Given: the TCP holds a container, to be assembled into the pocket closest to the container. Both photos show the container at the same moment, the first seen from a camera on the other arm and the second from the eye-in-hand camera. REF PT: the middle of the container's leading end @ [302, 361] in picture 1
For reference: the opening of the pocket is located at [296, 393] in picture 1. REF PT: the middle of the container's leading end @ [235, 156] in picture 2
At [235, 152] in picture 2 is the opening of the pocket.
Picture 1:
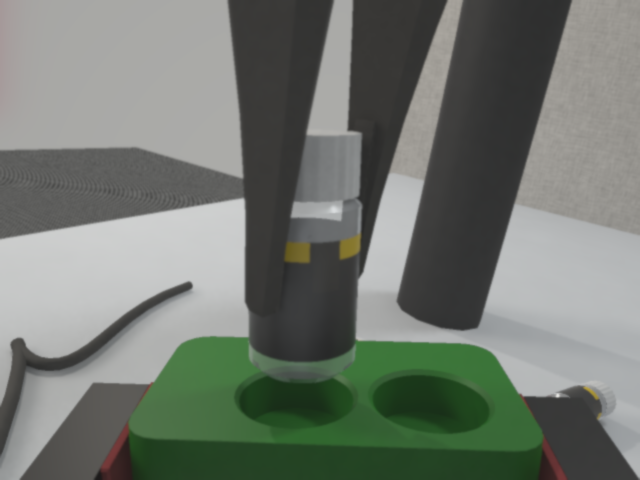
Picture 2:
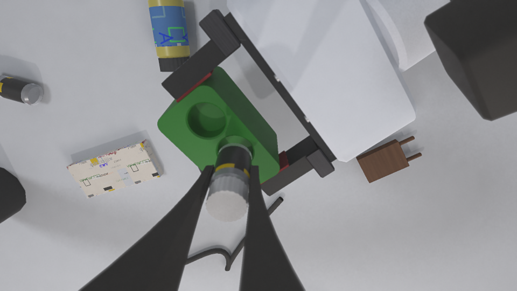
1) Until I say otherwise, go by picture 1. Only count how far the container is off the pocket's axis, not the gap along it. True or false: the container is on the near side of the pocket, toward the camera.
True
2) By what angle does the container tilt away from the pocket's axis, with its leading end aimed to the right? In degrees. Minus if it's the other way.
0
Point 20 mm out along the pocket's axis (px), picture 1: [296, 309]
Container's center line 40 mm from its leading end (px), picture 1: [305, 177]
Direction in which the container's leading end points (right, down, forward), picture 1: [-0.02, 0.97, 0.24]
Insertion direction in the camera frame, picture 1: [-0.01, 0.97, 0.24]
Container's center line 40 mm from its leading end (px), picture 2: [228, 195]
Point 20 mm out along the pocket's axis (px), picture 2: [232, 168]
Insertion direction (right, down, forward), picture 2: [0.02, -0.51, 0.86]
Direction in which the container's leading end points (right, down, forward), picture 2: [0.02, -0.50, 0.87]
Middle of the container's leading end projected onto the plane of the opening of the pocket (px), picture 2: [236, 149]
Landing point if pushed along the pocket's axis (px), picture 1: [301, 398]
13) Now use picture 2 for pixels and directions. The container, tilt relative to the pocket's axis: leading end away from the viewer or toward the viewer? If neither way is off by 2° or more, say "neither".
neither
